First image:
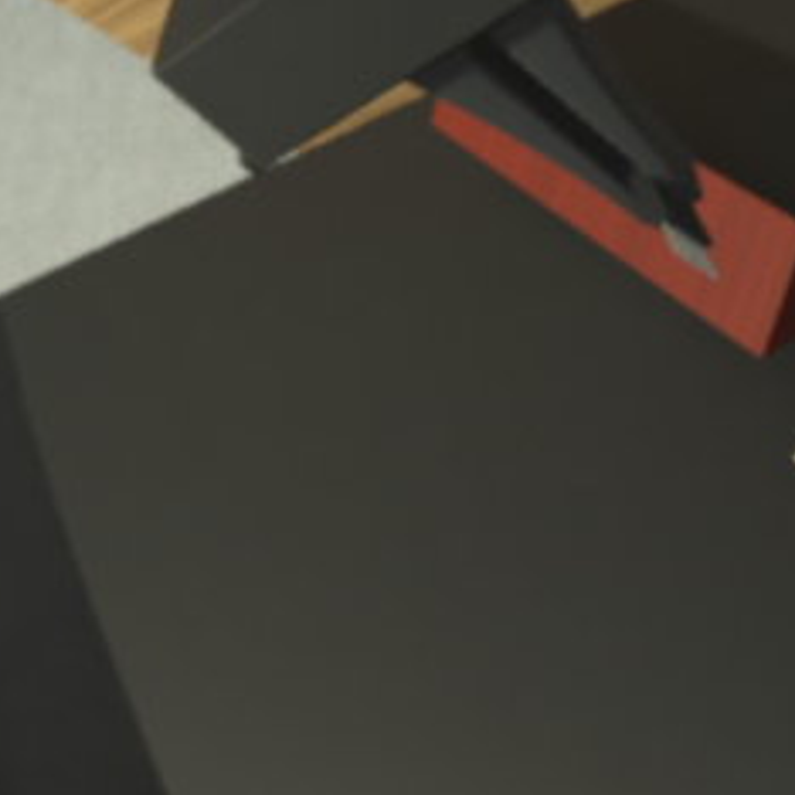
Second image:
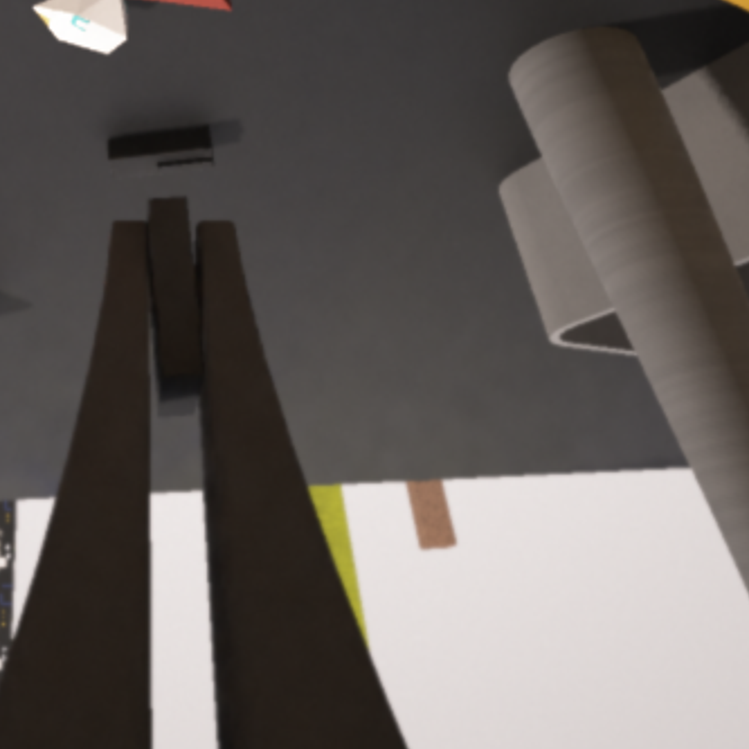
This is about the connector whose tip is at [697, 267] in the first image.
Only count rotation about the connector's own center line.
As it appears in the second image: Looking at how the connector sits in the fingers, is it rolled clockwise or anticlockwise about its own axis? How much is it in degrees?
4° anticlockwise
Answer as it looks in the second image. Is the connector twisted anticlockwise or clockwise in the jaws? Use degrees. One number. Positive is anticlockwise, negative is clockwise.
4
